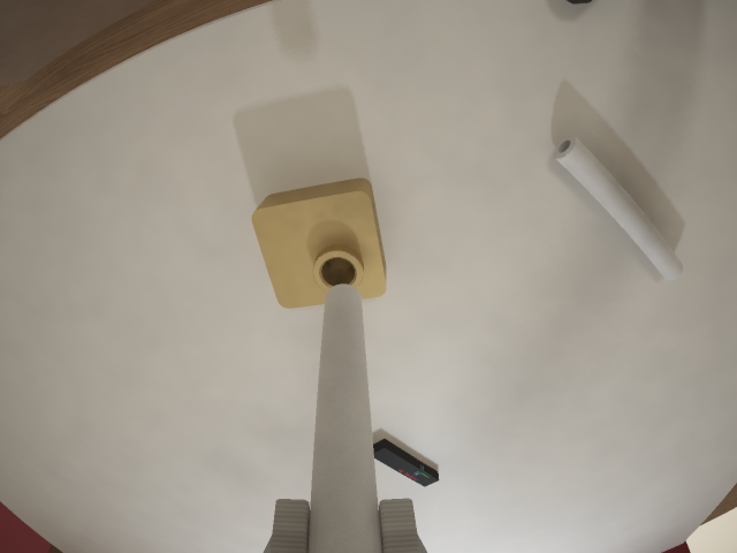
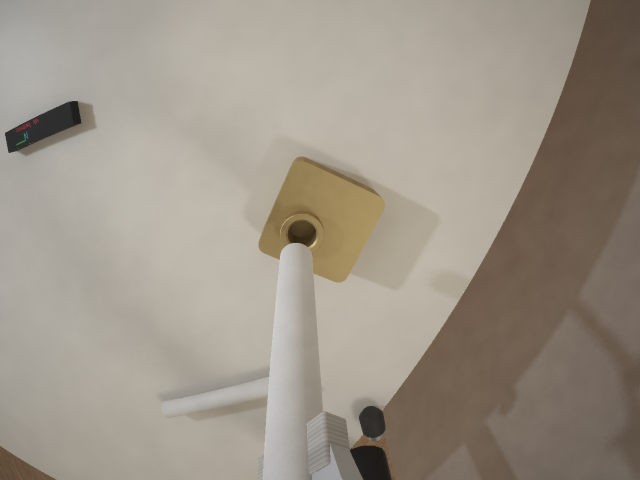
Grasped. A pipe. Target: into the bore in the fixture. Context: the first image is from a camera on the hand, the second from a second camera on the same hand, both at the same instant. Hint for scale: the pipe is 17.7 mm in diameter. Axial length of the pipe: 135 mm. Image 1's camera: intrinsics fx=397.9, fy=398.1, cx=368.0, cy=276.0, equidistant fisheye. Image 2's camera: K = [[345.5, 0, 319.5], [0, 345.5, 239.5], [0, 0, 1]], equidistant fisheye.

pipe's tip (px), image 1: [343, 300]
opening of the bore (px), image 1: [337, 273]
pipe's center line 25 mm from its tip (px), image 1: [343, 329]
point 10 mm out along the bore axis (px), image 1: [335, 283]
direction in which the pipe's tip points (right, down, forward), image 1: [-0.05, -0.44, 0.90]
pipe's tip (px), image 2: [296, 257]
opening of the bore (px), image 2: [302, 235]
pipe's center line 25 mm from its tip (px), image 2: [295, 281]
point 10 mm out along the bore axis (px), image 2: [302, 241]
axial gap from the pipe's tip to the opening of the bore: 25.1 mm
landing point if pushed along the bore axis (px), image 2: [296, 241]
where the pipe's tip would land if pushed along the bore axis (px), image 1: [347, 274]

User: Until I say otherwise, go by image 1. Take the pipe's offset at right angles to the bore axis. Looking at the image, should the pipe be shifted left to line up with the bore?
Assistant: Yes

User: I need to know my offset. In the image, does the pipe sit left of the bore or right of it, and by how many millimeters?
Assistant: Right of it, 5.1 mm

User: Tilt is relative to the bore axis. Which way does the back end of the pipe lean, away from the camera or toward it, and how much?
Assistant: Toward the camera, 4 degrees.

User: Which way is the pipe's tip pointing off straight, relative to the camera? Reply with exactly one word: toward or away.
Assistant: away

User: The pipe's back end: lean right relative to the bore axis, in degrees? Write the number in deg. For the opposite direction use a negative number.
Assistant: 4

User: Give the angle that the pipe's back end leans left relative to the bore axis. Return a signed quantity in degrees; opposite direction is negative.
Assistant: -4

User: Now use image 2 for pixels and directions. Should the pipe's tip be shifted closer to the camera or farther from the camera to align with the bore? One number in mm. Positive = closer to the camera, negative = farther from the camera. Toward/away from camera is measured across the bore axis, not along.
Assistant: 4.0

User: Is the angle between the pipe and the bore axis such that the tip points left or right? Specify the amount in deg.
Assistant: 0°
